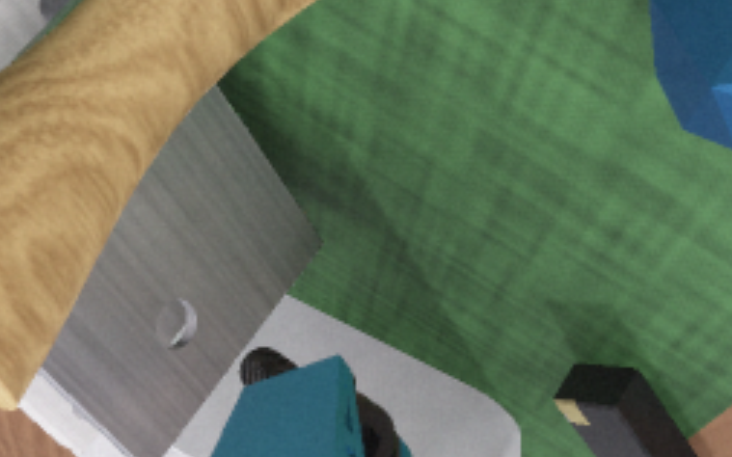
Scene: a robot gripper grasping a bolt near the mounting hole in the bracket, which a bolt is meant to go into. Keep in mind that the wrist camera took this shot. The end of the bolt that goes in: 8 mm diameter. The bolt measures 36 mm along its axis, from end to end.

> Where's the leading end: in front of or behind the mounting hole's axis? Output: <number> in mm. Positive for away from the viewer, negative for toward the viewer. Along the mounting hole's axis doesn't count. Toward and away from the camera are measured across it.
5.6

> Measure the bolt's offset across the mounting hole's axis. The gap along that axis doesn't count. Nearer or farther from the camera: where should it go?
nearer

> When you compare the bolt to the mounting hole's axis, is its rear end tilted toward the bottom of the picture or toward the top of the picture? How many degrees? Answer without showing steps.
Down, 9.8°

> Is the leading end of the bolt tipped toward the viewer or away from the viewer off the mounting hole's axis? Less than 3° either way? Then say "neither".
Away

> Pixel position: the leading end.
(261, 369)

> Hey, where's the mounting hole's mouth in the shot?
(176, 324)

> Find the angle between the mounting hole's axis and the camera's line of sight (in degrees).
38.4°

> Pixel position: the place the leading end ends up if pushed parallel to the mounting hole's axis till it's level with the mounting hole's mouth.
(196, 350)

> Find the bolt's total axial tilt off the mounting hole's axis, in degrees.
20.2°
